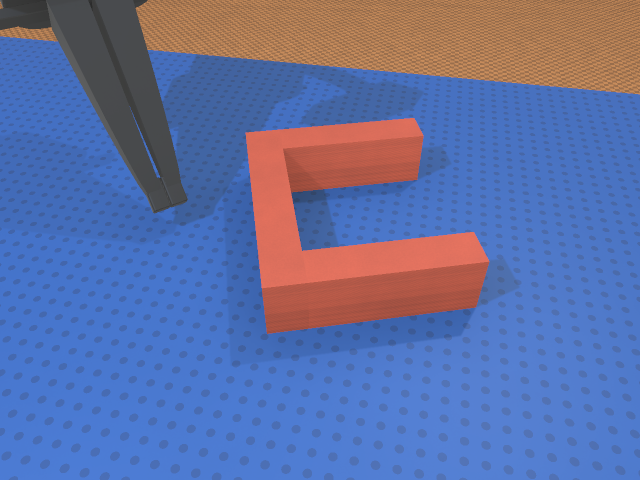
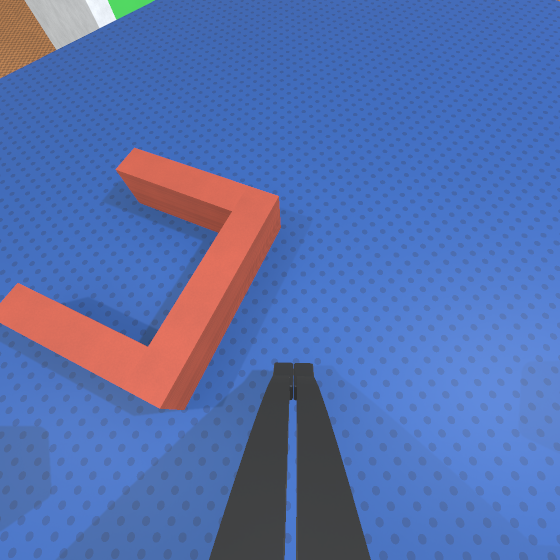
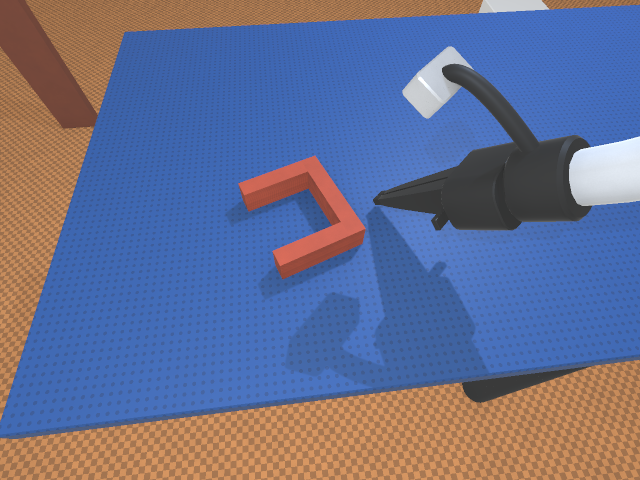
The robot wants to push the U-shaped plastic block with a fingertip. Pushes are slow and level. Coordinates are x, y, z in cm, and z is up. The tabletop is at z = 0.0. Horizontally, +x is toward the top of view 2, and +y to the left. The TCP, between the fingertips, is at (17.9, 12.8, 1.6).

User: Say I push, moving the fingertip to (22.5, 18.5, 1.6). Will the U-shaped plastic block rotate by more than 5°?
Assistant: No
